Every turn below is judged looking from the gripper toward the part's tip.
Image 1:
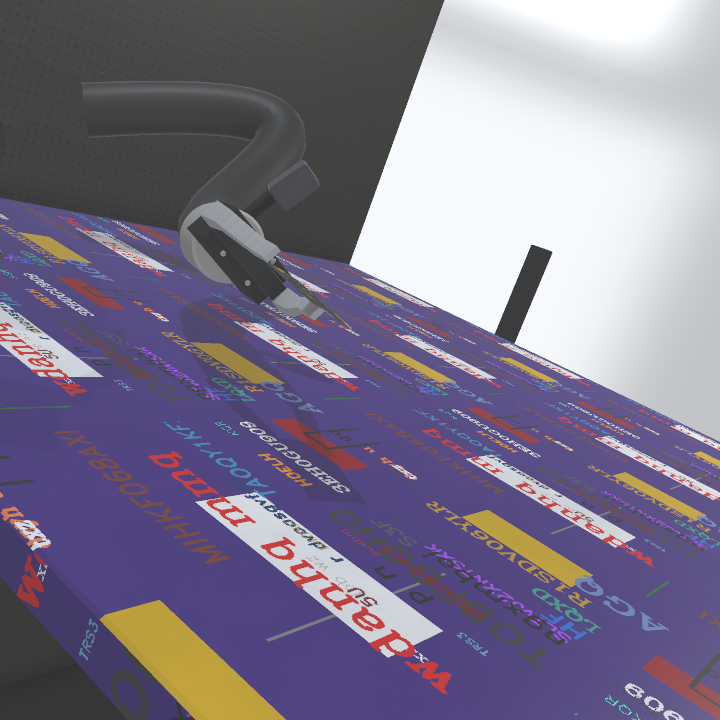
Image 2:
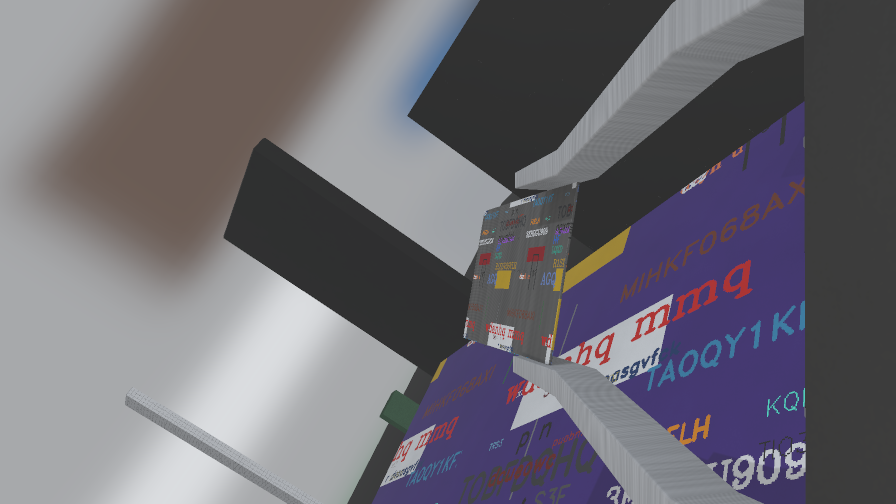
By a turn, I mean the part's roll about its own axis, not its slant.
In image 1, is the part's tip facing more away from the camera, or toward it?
toward
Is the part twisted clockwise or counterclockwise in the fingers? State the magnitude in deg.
clockwise, 9°
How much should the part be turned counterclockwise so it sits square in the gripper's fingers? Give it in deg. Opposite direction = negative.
9
